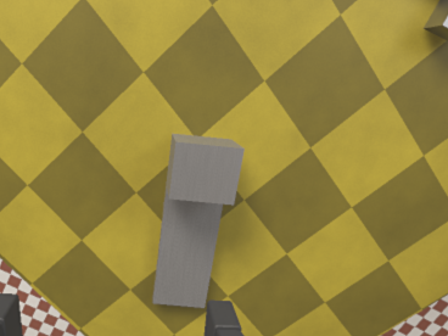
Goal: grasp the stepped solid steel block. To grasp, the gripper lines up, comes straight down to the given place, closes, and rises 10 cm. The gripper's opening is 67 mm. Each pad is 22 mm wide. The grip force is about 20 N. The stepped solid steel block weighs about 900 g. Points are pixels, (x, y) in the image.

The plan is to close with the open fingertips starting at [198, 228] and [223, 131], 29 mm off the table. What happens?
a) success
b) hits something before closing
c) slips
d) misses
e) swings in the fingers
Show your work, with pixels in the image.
Way in: clear.
The fingers overlap it by 17 mm from their tips.
Width at the pads: 37 mm
Once gripped, the pads press on it head-on.
Weight: about 900 g
Center of mass: [195, 201], 27 mm horizontally from the middle of where it's gripped
The pads can hold that.
Answer: a
